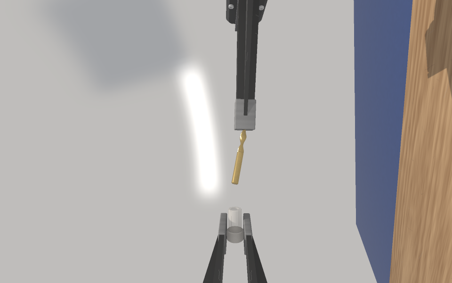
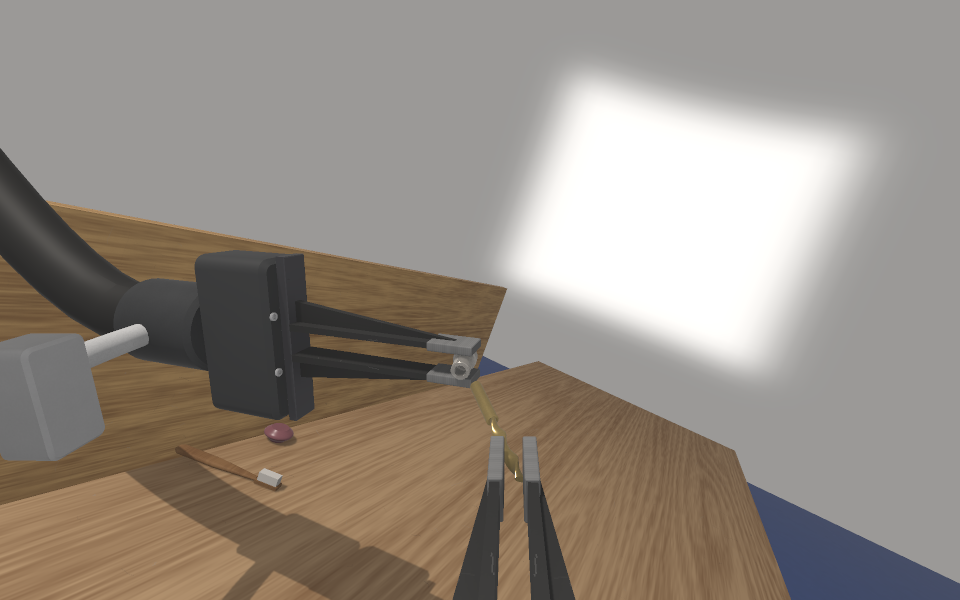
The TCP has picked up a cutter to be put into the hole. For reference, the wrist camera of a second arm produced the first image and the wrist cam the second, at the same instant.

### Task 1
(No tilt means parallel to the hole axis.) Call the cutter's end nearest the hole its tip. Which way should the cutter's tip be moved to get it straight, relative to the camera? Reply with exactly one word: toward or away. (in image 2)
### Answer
away
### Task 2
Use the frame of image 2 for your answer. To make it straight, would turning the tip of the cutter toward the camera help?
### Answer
No
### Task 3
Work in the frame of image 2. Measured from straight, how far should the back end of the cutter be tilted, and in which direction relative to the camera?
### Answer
5°, toward the camera
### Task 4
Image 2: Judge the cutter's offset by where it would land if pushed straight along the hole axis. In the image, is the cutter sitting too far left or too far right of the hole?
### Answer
Right
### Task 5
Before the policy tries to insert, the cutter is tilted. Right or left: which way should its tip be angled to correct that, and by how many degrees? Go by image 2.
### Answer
Right, 25 degrees
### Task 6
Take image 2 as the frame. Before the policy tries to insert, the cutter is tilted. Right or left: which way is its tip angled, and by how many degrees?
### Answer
Left, 25 degrees
